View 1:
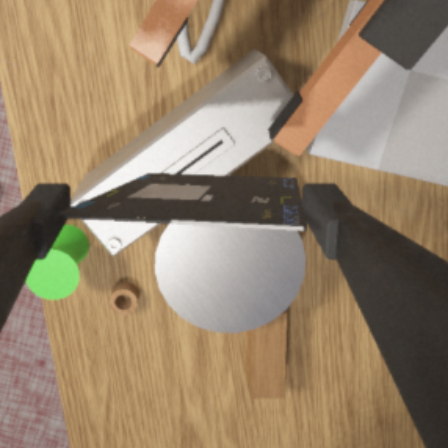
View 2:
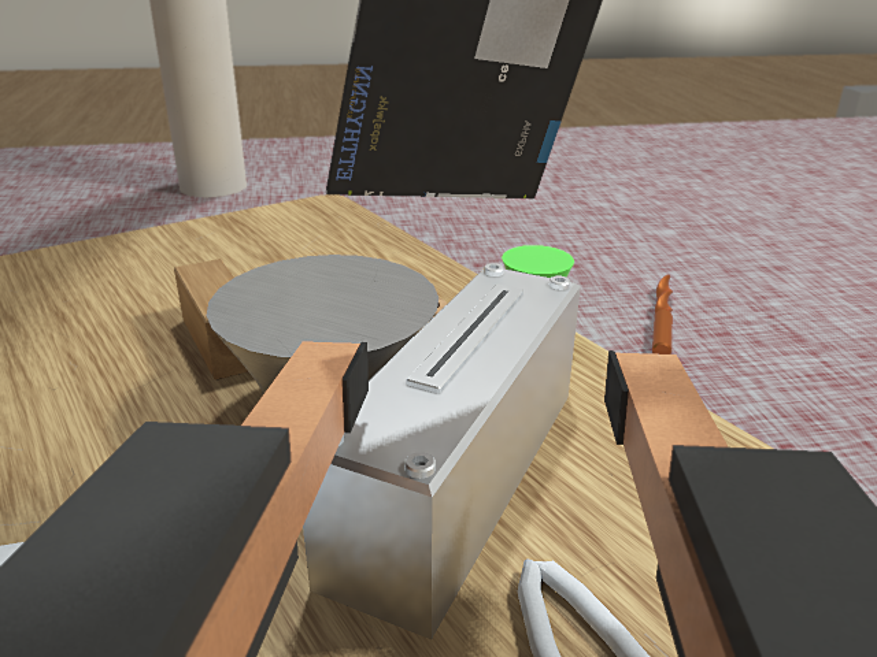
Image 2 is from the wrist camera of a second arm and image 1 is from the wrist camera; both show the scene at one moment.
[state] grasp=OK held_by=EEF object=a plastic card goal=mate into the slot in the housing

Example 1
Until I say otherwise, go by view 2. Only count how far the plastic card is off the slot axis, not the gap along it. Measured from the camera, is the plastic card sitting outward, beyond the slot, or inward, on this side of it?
Inward

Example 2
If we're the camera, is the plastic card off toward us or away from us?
toward us

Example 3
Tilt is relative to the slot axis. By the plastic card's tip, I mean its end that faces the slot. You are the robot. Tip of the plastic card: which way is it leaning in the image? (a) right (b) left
b

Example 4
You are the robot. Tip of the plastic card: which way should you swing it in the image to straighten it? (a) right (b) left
a

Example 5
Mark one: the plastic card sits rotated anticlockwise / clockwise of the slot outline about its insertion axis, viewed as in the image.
clockwise

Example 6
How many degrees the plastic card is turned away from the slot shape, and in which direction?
37° clockwise

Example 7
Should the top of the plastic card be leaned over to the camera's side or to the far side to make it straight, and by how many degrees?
To the far side, 4 degrees.

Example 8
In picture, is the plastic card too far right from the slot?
No

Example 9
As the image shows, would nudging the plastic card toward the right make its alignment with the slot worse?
No

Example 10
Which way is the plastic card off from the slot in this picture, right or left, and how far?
Left, 9.1 mm
